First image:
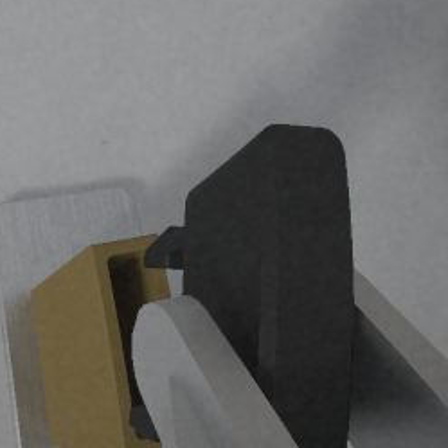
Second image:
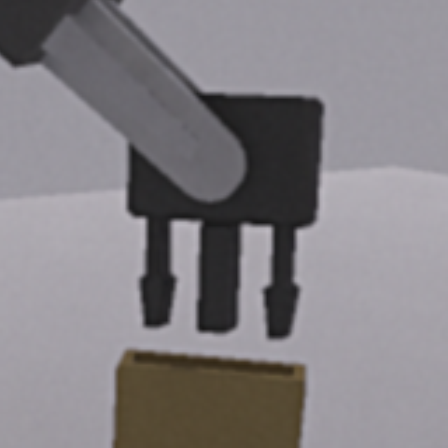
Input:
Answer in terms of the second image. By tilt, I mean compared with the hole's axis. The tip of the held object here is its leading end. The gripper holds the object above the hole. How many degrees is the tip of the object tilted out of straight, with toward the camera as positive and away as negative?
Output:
+5°
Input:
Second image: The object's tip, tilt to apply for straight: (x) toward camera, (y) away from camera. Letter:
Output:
y
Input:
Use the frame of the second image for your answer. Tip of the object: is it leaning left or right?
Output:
Right.
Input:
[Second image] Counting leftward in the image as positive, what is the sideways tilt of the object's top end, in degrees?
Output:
2°
